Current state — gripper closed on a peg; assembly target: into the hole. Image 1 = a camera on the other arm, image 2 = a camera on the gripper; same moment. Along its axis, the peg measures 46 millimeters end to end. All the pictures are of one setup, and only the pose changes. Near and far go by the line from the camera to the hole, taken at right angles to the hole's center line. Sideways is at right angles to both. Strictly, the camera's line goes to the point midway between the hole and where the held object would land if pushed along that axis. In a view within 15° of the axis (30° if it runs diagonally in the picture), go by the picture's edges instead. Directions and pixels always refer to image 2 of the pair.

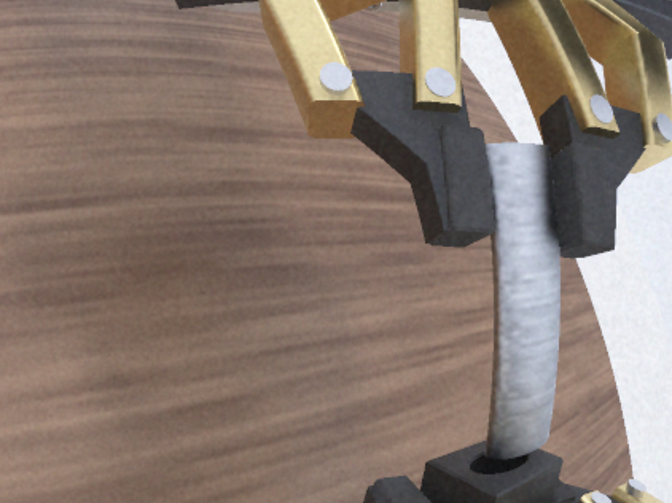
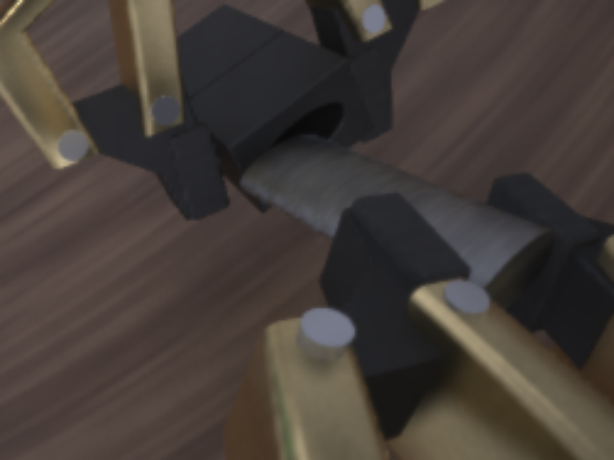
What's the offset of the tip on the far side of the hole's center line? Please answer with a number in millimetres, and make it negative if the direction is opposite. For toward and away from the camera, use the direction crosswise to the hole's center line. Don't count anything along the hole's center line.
-2.1
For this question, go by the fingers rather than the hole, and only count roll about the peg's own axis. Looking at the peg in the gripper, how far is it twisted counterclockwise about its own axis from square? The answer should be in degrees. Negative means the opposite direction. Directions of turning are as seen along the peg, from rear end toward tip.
22
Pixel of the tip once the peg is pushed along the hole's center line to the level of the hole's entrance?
(277, 159)

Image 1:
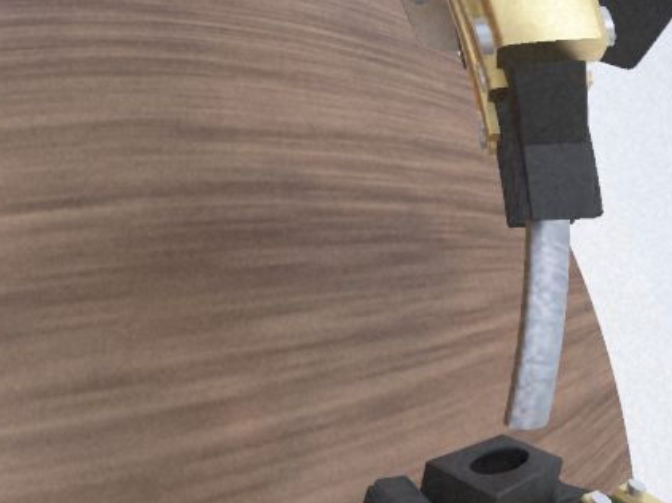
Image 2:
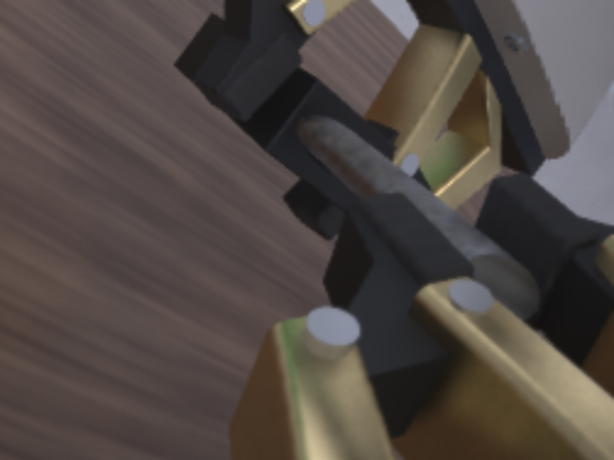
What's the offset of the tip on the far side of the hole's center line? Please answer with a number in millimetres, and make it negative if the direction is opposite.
-5.7
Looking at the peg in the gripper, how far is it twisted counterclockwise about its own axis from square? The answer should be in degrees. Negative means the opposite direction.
-29
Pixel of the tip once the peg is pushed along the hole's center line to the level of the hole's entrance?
(317, 131)

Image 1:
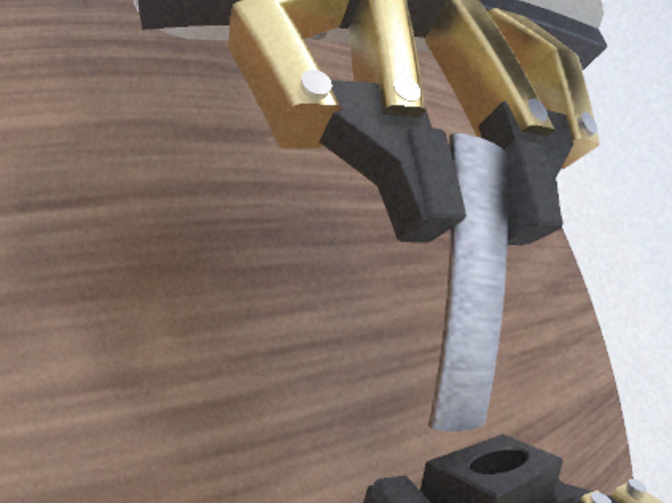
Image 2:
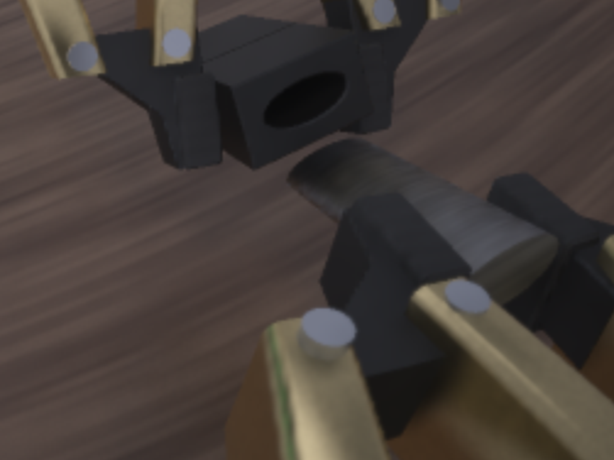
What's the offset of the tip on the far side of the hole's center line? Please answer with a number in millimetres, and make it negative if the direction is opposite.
6.9
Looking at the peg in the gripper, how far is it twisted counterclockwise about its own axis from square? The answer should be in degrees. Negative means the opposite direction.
20
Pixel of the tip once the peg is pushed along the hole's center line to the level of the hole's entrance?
(321, 159)

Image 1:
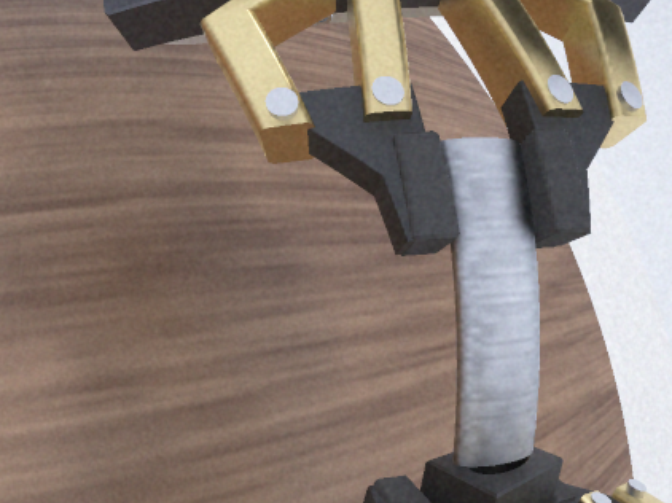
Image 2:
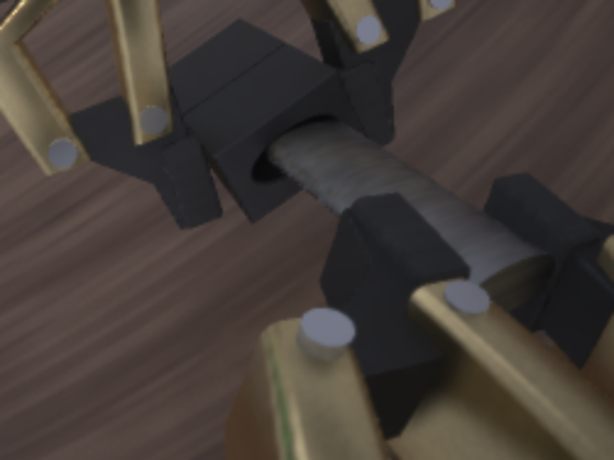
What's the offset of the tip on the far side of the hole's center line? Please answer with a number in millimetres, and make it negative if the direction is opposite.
0.8
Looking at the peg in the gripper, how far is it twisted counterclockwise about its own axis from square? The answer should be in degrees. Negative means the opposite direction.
9
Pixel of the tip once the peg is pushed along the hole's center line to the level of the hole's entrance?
(307, 141)
